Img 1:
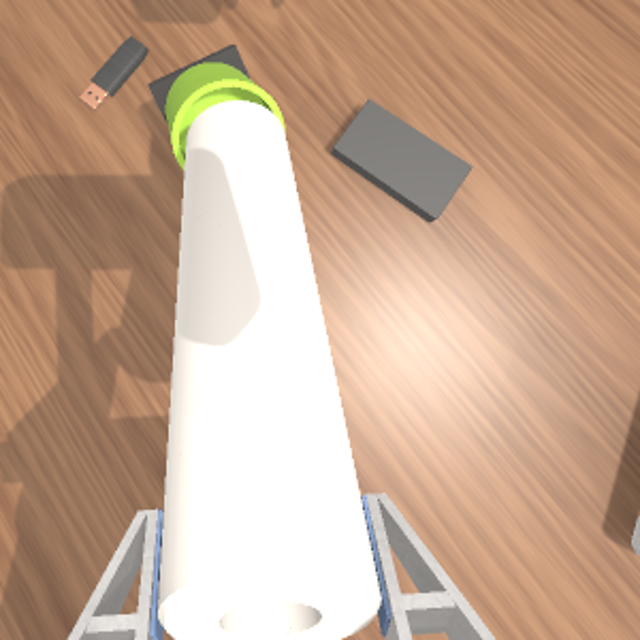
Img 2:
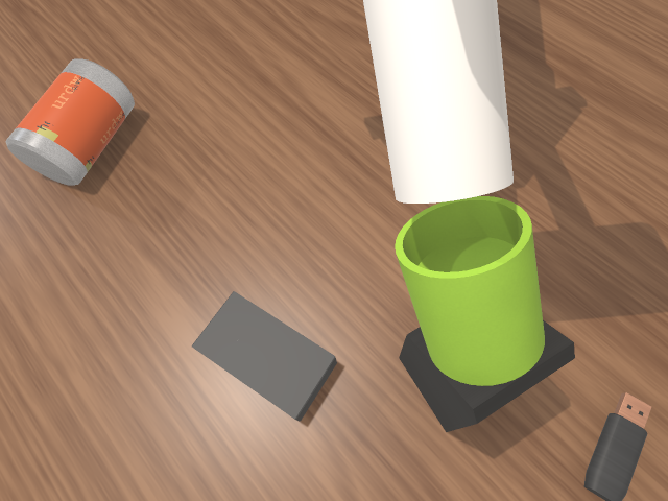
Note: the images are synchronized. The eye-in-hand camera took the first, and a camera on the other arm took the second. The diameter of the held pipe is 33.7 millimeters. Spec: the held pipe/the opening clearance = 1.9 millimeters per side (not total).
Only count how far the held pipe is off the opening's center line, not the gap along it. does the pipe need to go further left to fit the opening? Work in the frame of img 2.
yes

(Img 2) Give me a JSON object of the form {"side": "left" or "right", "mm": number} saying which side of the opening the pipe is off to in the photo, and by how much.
{"side": "right", "mm": 1}

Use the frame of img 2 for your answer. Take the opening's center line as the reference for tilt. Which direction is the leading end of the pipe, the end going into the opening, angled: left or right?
left

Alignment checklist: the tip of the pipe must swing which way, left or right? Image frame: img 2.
right

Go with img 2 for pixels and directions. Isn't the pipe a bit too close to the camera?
Yes

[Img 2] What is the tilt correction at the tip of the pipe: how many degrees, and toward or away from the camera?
20° away from the camera
